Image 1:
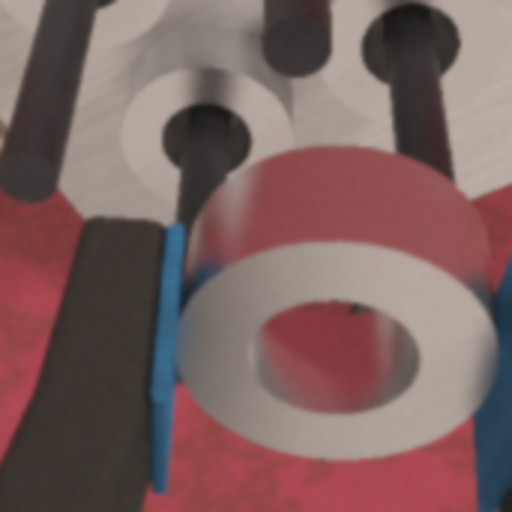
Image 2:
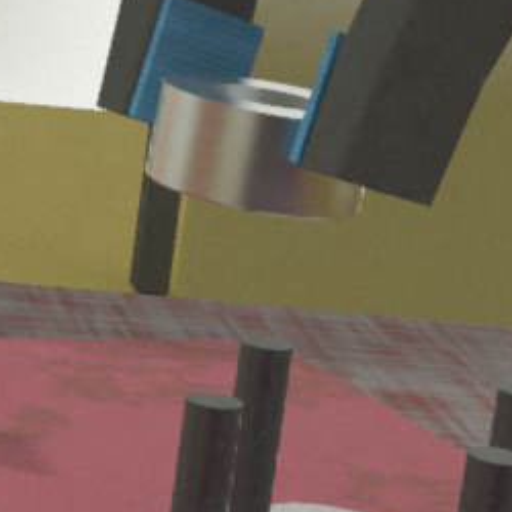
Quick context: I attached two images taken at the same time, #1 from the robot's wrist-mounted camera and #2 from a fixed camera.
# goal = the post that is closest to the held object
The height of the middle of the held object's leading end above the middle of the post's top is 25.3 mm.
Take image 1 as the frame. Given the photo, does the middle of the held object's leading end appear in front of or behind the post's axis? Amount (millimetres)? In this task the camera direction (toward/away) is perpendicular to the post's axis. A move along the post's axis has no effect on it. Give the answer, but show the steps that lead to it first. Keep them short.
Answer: Image 1: leading end at (337, 260), post at (297, 47)
Image 2: leading end at (251, 191), post at (214, 400)
Let g be the gap along the axis, d the offset away from image 1's camera, and s the offset to the right in image 1
s ≈ 3.4 mm
In image 1 it looks 18.7 mm out along the axis: 0.53 g + 0.85 d - 0.02 s = 18.7
In image 2 it looks 26.3 mm out along the axis: 0.96 g + 0.21 d + 0.16 s = 26.3
Solving: g = 25.5 mm, d = 6.2 mm
=> Behind, 6.2 mm

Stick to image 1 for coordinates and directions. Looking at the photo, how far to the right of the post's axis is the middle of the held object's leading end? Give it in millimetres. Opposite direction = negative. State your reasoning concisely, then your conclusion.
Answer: Leading end at (337, 260), post at (297, 47)
Gap along the axis ≈ 25.3 mm
Pushed straight on, it lands at (332, 99)
Its miss has a component of 33.5 px to the right
Scale that way ≈ 9.84 px/mm
Offset = 33.5 / 9.84 = 3.4 mm
=> 3.4

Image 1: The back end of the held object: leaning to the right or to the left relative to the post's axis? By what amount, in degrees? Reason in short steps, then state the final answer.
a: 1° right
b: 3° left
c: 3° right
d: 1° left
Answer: Leading end at (337, 260)
10 mm back along its center line: (334, 342)
If it were straight, that would be at (340, 339)
The difference has a component of 6.0 px to the left
At about 12.04 px/mm, that's 6.0 / 12.04 = 0.5 mm
Its back end leans asin(0.5 / 10) = 3° that way, so its leading end points to the right
=> b
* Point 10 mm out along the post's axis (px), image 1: (297, 104)
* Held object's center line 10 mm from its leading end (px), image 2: (267, 113)
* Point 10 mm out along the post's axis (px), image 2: (224, 322)
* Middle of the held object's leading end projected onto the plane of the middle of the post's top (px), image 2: (224, 386)
